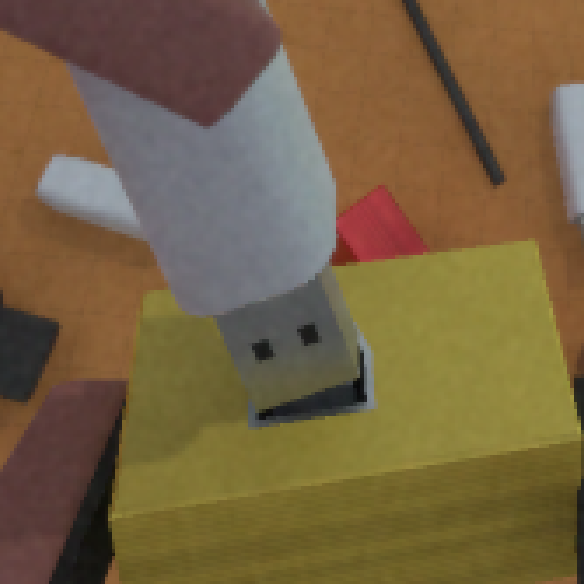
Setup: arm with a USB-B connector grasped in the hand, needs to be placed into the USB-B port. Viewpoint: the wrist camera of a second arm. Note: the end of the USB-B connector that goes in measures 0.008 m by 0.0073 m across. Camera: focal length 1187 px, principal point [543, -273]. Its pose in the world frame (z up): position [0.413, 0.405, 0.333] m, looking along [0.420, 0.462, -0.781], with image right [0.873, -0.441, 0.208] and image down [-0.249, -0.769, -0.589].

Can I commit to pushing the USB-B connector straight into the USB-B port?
Not yet. Tilt the USB-B connector's rear end 14 deg right and 5 deg closer to the camera, pivoting on its tip. Then guide it straight in.
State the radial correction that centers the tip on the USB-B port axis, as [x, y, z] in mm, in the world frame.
[0.1, 0.0, 0.0]
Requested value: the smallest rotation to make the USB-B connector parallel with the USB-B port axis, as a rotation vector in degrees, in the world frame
[8, 10, -7]
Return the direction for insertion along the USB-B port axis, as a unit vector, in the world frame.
[-0.09, -0.53, -0.85]
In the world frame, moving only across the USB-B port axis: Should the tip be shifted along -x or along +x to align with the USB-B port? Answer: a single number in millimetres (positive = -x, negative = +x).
0
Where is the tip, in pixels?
[309, 358]
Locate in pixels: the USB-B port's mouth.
[311, 369]
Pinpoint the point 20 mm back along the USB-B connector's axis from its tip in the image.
[225, 159]
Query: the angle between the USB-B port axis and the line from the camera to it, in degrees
40 deg
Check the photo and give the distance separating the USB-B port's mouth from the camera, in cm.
10.8 cm
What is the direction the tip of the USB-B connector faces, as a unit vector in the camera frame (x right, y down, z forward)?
[0.24, 0.91, 0.35]
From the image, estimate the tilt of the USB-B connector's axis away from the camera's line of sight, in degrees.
47 deg
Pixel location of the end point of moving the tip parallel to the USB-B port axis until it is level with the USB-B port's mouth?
[310, 369]
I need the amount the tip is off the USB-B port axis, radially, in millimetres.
0 mm
